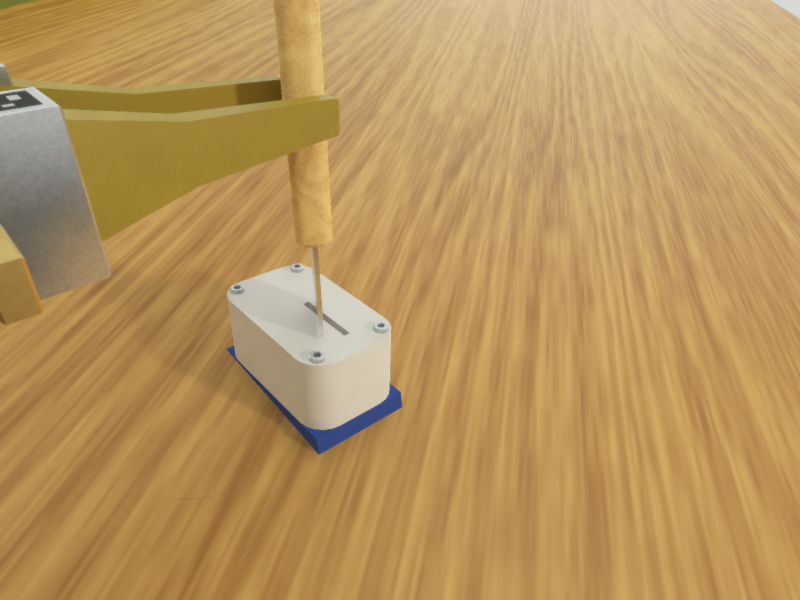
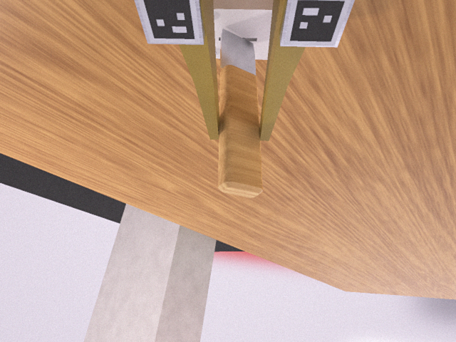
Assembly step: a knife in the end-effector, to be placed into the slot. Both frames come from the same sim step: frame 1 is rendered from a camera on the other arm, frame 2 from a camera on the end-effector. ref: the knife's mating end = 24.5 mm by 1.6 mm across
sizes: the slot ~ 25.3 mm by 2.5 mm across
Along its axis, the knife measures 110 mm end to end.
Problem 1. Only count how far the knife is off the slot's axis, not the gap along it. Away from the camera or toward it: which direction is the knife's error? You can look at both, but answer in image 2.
Toward the camera.
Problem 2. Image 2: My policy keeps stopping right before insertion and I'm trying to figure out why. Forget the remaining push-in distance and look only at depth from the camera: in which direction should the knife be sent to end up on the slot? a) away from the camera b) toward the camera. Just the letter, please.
a
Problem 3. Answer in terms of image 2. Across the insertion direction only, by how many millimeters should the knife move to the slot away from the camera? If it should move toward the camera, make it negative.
+3 mm
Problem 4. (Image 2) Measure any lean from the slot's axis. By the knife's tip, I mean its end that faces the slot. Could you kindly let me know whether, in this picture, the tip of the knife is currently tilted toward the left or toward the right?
The tip is tilted toward the left.
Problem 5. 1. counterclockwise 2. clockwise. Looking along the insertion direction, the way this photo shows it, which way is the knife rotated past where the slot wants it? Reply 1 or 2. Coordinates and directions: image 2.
2
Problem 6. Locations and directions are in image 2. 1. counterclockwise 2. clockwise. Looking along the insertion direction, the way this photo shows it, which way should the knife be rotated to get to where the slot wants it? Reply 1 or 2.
1
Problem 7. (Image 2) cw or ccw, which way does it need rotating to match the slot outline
ccw
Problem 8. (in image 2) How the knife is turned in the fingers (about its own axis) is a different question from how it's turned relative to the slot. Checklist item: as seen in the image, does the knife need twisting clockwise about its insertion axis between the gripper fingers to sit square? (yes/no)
No
